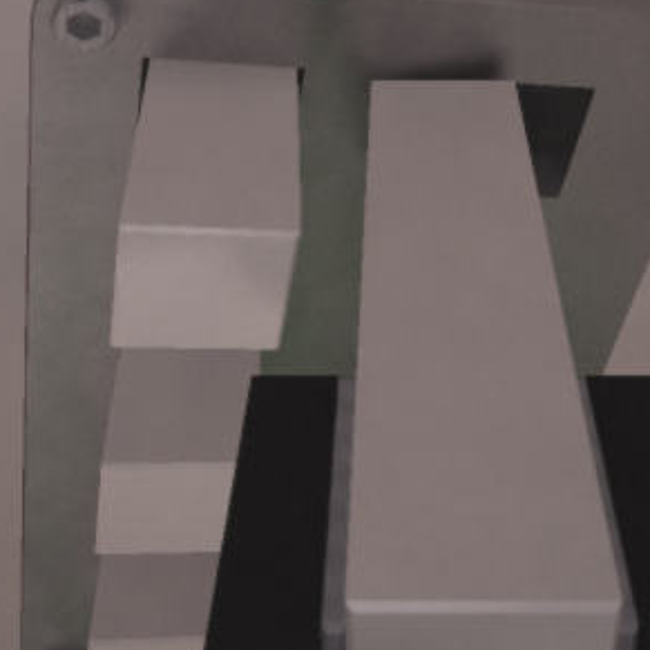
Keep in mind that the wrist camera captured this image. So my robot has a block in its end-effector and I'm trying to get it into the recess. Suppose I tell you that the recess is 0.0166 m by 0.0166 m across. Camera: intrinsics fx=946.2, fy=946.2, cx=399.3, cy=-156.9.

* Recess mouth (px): [507, 140]
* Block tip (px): [441, 138]
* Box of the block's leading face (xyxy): [371, 77, 514, 196]
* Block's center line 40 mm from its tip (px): [466, 495]
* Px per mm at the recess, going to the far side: 6.5
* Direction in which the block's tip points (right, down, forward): [0.00, -0.32, 0.95]
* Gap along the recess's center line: 2.0 mm
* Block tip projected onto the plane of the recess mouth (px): [439, 125]
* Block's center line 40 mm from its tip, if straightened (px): [526, 544]
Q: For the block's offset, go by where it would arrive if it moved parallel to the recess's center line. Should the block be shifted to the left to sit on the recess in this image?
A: No
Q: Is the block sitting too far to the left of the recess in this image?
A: Yes
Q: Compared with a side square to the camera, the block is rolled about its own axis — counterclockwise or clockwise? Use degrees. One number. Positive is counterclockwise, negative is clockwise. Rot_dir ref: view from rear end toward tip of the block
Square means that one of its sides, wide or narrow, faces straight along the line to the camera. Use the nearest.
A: -4
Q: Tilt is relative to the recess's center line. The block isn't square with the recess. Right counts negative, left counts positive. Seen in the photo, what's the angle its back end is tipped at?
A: 4°
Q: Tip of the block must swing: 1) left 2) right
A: 1
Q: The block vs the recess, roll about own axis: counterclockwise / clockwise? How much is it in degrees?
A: Counterclockwise, 10 degrees
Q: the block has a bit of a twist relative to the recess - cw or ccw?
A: ccw
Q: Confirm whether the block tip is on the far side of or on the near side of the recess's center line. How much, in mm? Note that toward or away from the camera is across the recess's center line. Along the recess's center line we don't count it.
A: Near side, 4.7 mm
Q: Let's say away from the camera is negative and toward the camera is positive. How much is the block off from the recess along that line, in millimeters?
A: +4.7 mm
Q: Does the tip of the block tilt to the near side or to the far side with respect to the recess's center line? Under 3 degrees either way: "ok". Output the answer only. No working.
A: Far side
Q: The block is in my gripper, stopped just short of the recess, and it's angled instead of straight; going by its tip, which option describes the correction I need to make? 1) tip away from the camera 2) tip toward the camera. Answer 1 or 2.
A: 2
